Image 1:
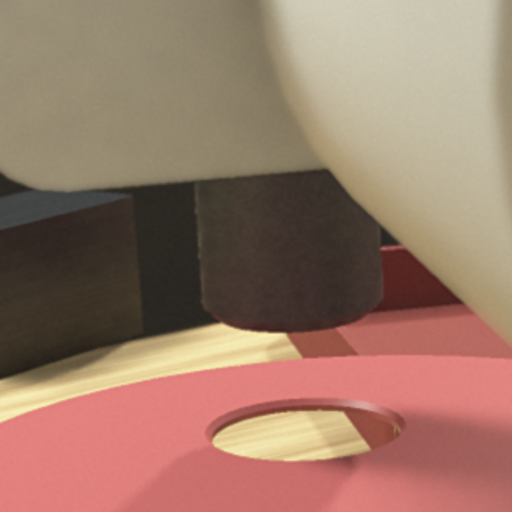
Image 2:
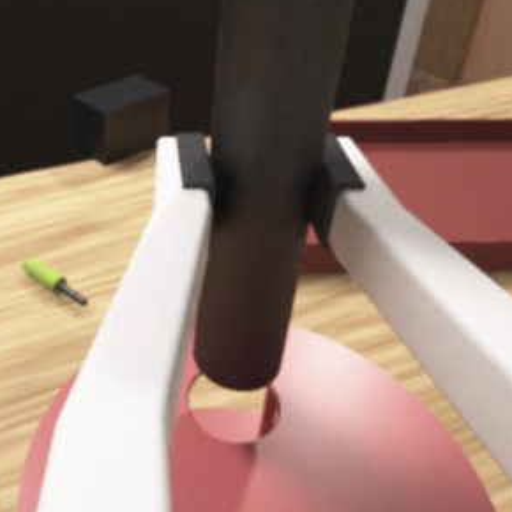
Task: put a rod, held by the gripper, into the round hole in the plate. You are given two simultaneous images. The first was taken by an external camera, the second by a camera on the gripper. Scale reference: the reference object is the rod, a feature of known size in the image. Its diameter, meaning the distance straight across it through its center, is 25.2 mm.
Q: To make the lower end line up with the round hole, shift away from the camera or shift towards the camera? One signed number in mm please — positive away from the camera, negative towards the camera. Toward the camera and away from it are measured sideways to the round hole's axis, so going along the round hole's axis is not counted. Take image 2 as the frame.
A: -1.1

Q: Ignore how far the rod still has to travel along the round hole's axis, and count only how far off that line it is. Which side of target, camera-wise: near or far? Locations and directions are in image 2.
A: Far.

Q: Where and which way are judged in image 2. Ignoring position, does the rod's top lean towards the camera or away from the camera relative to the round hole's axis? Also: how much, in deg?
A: Towards, 0.1 degrees

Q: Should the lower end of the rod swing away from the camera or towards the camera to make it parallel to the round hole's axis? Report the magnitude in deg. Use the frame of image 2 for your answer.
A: Towards, 0.1 degrees
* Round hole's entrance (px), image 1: (304, 427)
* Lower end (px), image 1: (293, 313)
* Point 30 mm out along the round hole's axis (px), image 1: (291, 219)
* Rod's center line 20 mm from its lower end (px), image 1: (284, 173)
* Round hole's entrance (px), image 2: (232, 400)
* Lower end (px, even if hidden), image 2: (236, 359)
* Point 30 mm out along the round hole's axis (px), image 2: (242, 329)
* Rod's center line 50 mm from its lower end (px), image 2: (255, 219)
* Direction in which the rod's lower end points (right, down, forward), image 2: [0.00, 0.86, 0.52]
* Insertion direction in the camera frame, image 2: [0.00, 0.86, 0.52]
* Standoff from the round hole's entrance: 16.4 mm
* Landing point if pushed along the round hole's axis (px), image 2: (231, 397)
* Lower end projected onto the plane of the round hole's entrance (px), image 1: (300, 425)

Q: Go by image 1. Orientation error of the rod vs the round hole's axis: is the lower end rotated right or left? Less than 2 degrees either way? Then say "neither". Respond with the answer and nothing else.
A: neither

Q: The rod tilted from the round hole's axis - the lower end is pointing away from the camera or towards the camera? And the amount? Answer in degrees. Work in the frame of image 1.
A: Away, 0.1 degrees
